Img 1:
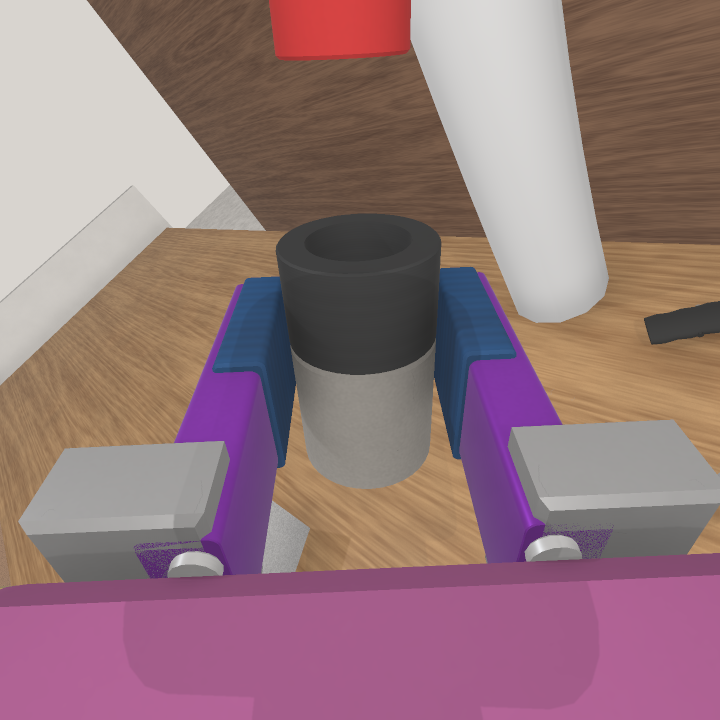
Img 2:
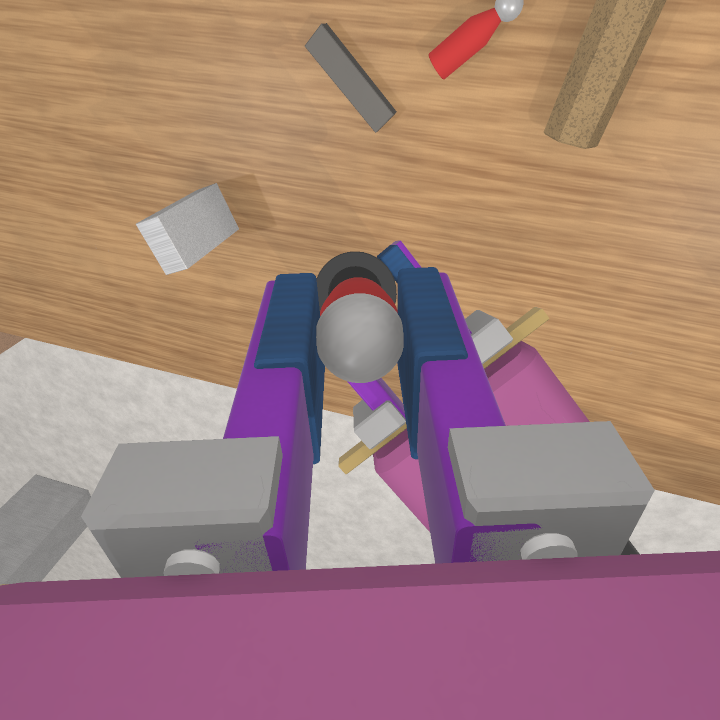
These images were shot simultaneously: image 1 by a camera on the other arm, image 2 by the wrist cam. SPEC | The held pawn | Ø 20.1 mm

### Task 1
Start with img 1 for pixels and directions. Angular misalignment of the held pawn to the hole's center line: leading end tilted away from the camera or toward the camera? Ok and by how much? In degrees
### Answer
0°
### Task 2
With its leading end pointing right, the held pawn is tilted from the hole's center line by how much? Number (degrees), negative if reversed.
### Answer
0
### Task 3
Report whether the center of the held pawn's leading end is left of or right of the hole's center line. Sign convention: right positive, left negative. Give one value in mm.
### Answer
-0.9
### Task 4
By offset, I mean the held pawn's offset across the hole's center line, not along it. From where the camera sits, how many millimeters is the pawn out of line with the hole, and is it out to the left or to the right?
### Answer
0.9 mm, to the left
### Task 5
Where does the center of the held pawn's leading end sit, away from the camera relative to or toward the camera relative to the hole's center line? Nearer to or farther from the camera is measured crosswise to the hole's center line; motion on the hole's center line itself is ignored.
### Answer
toward
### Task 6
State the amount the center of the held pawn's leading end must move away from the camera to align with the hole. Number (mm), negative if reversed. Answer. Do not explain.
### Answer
2.6
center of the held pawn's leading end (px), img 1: x=343, y=56
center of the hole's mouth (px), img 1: x=358, y=239
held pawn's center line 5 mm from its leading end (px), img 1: x=341, y=14
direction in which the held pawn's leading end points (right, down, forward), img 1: [0.04, 0.82, 0.57]
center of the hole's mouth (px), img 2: x=355, y=293
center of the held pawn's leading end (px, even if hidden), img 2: x=358, y=309
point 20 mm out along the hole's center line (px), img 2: x=355, y=298
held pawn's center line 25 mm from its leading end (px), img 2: x=358, y=319
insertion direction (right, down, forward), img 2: [-0.01, -0.21, 0.98]
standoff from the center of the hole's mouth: 29.6 mm
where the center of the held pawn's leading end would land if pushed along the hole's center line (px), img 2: x=357, y=300
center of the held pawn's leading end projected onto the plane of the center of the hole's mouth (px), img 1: x=353, y=244
